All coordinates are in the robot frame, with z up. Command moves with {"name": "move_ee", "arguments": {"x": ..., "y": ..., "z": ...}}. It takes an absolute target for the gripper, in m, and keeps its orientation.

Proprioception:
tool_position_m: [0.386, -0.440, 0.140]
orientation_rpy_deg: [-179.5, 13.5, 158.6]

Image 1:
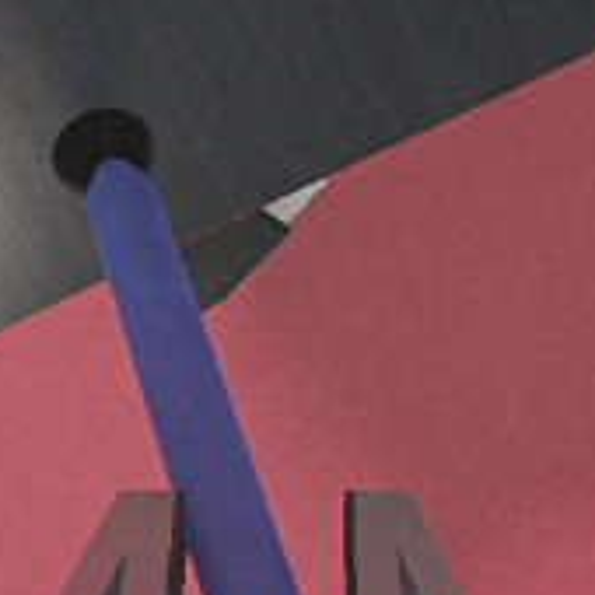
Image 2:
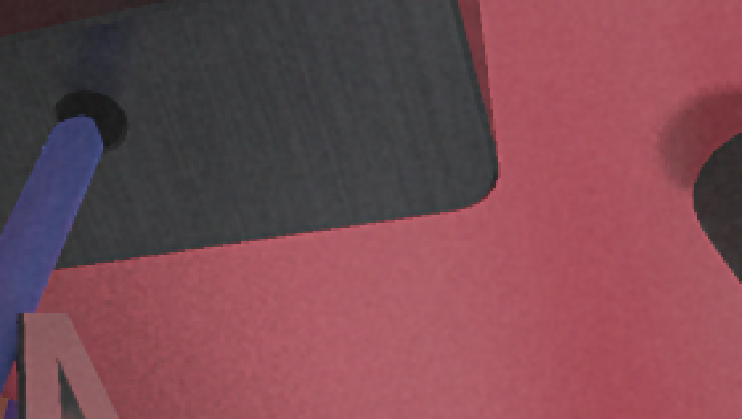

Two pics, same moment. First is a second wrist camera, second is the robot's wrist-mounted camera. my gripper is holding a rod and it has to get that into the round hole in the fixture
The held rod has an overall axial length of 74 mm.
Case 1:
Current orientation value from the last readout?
[-179.5, 13.5, 158.6]
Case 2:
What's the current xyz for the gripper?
[0.386, -0.440, 0.140]
